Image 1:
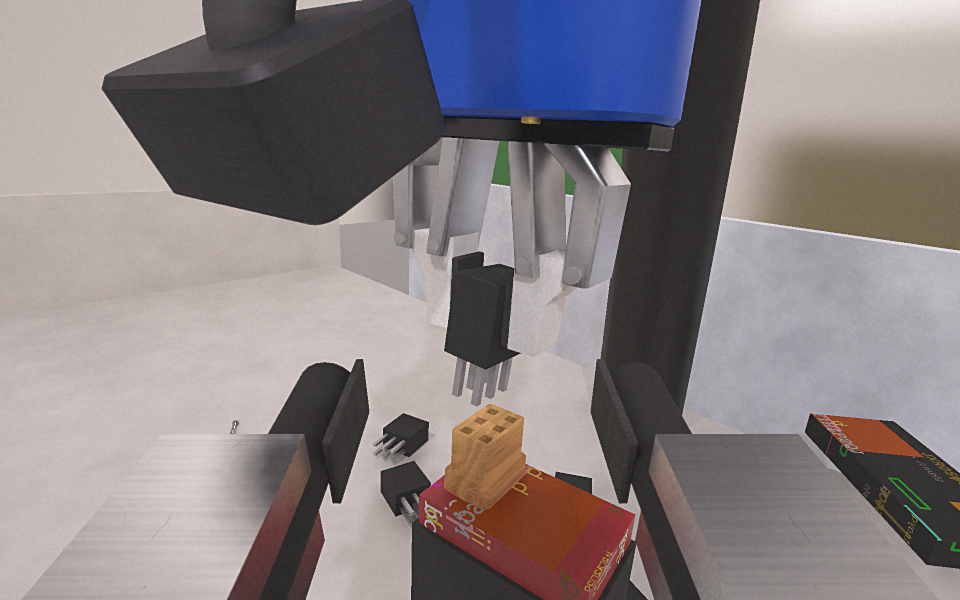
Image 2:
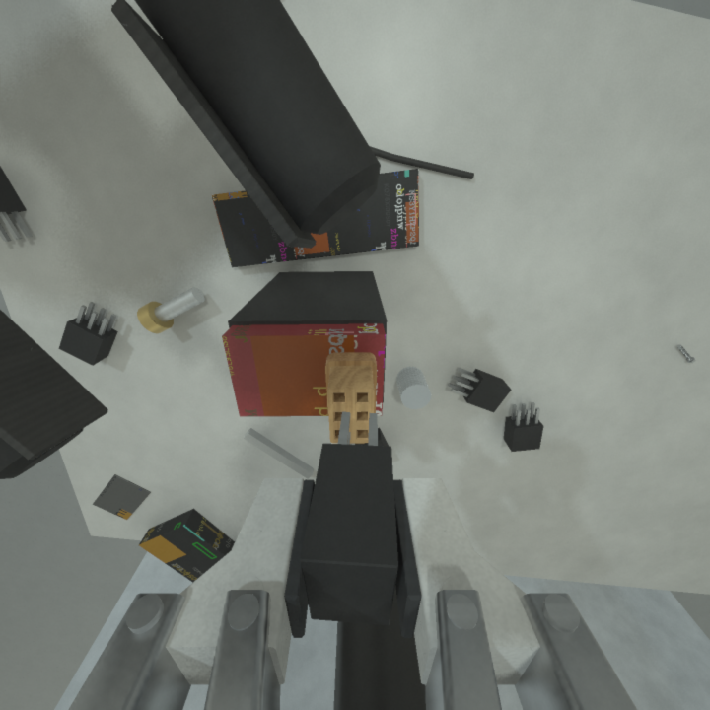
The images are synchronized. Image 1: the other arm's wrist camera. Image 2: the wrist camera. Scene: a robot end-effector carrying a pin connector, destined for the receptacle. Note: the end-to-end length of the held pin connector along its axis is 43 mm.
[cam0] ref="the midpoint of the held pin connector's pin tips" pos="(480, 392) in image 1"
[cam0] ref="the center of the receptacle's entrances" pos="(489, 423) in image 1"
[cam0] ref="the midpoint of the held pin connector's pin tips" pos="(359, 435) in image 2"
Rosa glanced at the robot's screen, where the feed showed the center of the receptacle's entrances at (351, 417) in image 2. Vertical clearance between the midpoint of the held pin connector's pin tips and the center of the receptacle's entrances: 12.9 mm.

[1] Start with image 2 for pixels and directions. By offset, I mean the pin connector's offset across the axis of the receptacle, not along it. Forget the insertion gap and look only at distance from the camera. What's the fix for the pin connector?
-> Move it away from the camera.
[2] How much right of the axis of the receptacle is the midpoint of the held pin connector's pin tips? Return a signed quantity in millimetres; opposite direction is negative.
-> 2.7
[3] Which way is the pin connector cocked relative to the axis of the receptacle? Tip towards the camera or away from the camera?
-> towards
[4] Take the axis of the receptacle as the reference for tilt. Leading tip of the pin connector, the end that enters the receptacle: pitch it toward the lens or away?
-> Away
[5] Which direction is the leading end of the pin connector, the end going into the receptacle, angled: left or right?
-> right
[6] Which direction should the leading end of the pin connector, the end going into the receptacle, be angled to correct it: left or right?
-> left
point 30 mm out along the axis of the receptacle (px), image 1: (494, 346)
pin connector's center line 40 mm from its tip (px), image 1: (498, 281)
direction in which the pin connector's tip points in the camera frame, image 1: [-0.15, 0.95, 0.29]
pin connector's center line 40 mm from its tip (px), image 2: (350, 581)
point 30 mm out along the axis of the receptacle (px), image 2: (350, 487)
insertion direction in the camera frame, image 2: [0.00, -0.45, 0.89]
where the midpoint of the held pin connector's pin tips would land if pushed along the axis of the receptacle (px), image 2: (358, 409)
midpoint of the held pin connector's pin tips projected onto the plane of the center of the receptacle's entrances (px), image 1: (478, 424)
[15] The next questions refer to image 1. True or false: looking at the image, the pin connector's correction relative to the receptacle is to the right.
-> True
